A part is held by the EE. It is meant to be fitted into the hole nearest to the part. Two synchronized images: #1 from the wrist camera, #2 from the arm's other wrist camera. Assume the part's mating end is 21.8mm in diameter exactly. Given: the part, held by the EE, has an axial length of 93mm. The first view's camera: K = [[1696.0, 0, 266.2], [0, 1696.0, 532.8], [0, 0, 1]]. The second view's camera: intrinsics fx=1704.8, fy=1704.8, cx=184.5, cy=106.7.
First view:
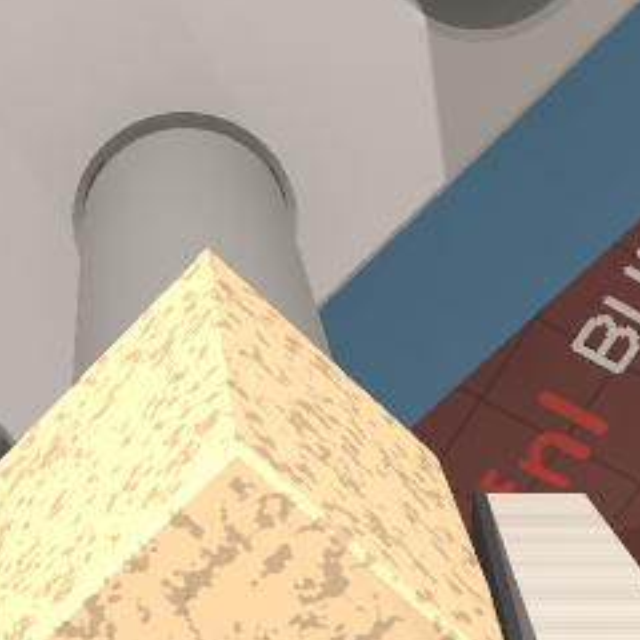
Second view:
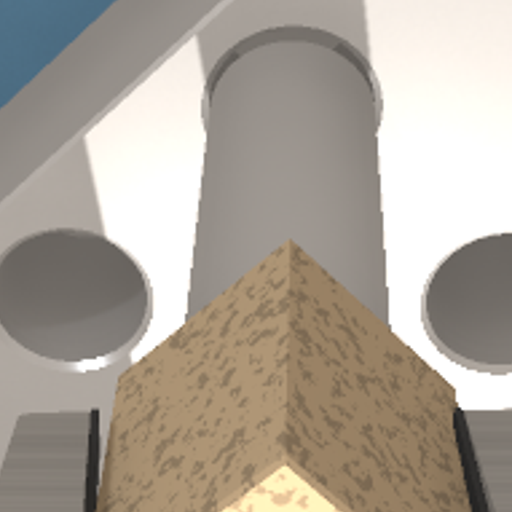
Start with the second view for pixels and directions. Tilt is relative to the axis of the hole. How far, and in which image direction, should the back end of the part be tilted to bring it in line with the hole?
2.6° to the right

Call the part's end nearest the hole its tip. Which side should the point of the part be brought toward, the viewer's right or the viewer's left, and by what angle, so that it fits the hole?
The viewer's left, 2.6°
